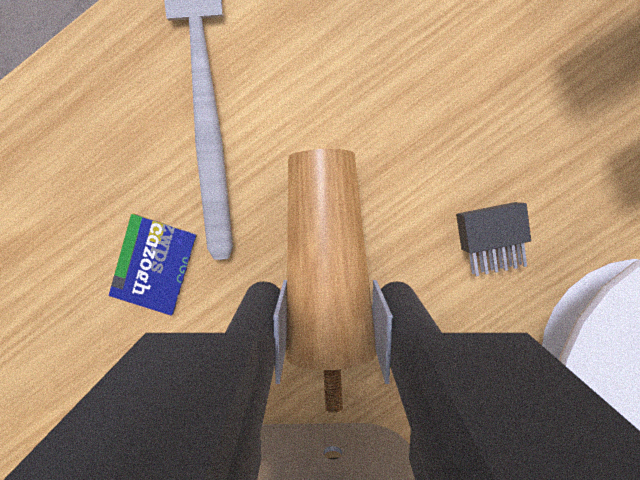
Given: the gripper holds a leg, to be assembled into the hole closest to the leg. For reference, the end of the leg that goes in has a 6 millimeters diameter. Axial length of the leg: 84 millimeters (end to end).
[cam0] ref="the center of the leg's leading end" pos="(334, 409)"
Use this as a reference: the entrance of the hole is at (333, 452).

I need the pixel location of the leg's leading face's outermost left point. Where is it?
(325, 409)
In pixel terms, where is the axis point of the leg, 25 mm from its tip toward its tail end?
(330, 334)
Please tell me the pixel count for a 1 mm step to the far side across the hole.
2.0
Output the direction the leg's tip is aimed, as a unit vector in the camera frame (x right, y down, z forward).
[0.05, 1.00, 0.02]
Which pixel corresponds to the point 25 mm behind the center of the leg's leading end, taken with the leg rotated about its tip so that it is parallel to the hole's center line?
(333, 337)
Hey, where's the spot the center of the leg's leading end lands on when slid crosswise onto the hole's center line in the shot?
(332, 414)
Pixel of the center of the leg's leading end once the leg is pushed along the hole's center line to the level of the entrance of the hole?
(334, 447)
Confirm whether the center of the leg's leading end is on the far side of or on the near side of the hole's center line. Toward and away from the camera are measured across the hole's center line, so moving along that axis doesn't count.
Far side
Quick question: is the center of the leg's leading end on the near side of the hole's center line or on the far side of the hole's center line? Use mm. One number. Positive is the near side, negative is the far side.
-2.7
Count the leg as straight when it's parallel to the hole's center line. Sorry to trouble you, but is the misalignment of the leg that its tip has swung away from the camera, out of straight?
No
